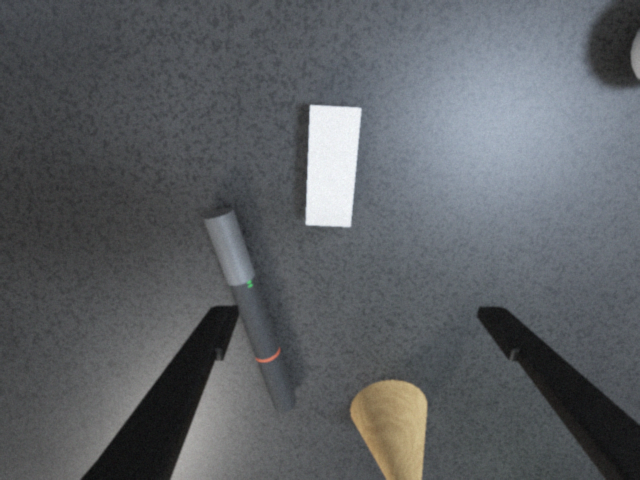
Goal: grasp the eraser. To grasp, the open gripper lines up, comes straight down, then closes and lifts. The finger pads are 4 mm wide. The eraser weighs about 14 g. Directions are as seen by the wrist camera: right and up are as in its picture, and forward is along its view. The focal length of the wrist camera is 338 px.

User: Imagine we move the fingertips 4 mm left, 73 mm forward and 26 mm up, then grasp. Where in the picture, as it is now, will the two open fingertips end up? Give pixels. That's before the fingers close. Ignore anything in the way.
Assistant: (262, 235) and (407, 236)

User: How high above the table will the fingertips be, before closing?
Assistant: 8 mm

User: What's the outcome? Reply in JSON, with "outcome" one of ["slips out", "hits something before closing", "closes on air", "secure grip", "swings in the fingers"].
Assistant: {"outcome": "closes on air"}

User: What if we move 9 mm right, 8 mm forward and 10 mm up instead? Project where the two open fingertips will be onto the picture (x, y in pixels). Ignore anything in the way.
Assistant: (271, 276) and (492, 277)

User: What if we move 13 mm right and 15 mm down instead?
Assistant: (278, 355) and (515, 355)

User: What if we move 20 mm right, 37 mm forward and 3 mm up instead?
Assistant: (304, 284) and (484, 285)

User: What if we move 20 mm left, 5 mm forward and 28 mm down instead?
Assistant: (183, 388) and (412, 388)

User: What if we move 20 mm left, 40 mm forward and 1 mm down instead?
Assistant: (216, 294) and (392, 295)

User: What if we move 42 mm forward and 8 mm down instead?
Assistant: (261, 307) and (434, 308)

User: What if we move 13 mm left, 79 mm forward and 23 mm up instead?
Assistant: (250, 240) and (390, 241)

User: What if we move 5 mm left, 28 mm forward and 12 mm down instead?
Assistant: (242, 324) and (433, 324)
